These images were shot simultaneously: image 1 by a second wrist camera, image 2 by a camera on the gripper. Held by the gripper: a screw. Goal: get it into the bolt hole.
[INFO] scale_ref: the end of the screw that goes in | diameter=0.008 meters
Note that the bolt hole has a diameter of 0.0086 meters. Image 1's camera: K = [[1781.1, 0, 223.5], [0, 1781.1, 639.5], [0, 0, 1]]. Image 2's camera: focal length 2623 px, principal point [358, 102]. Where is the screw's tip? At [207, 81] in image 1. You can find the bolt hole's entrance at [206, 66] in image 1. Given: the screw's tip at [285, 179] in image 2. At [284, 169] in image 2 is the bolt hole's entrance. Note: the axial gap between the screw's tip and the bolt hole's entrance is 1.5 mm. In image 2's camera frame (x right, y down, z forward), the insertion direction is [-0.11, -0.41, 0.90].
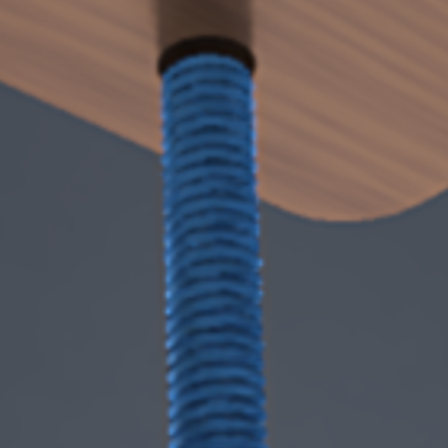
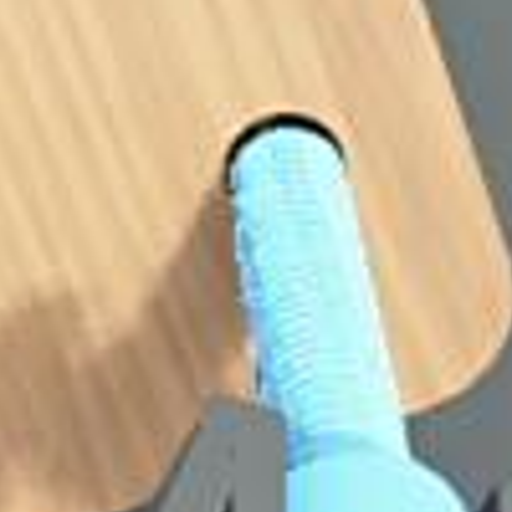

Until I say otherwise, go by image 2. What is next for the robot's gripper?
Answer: It's lined up and straight, so slide it straight in.
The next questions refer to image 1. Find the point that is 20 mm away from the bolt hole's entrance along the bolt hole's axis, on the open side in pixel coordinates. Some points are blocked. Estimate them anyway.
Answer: [213, 276]
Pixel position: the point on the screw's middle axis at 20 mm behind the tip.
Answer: [213, 292]
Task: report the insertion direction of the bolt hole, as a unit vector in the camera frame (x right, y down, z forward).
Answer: [-0.03, -0.95, 0.30]
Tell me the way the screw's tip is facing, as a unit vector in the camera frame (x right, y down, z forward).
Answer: [-0.03, -0.95, 0.30]
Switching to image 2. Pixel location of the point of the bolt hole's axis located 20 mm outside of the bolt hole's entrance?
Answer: [310, 309]
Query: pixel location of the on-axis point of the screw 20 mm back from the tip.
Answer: [311, 321]
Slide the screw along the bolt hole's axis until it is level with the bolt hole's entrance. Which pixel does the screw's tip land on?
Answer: [284, 170]
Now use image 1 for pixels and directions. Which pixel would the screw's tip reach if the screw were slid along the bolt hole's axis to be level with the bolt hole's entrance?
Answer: [206, 65]
